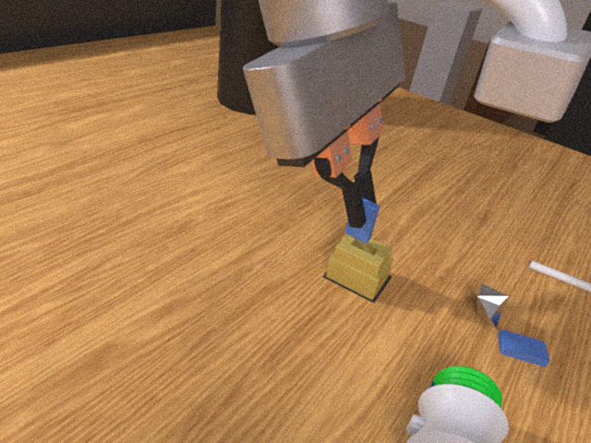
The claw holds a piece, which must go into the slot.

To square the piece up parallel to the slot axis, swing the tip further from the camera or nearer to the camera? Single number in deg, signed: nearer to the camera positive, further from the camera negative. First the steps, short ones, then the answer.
If it were straight, the piece would be seen about 48° from end-on
It's seen about 50° from end-on
Its rear end leans 50 - 48 = 2° further from the camera, so its tip points nearer to the camera
Answer: -2
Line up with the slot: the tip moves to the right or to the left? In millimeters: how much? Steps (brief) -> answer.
Tip at [357, 236], slot at [364, 246]
Gap along the axis ≈ 7.0 mm
Pushed straight in, it lands at [355, 245]
Its miss has a component of 9.2 px to the left
Scale that way ≈ 1.71 px/mm
Offset = 9.2 / 1.71 = 5.4 mm
Answer: 5.4 mm right
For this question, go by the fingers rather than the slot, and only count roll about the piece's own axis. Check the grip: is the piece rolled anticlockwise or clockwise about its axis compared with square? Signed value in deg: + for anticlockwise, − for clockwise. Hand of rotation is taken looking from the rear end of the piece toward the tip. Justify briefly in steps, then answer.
Across its tip, its midline runs from [347, 232] to [367, 241]
Square in the fingers, that would run from [347, 232] to [367, 241]
So it's rolled about 0°
Answer: 0
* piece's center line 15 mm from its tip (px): [362, 216]
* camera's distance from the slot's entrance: 27.9 cm
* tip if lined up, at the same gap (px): [366, 238]
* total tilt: 3°
